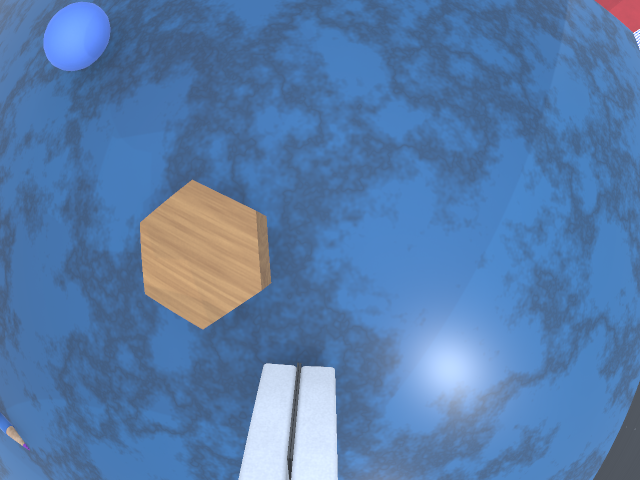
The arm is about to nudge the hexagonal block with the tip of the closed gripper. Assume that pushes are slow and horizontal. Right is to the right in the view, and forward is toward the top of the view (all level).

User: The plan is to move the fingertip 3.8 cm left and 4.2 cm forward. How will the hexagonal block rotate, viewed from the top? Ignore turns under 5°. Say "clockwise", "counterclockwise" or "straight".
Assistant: clockwise

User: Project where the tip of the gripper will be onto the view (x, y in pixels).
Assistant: (199, 269)
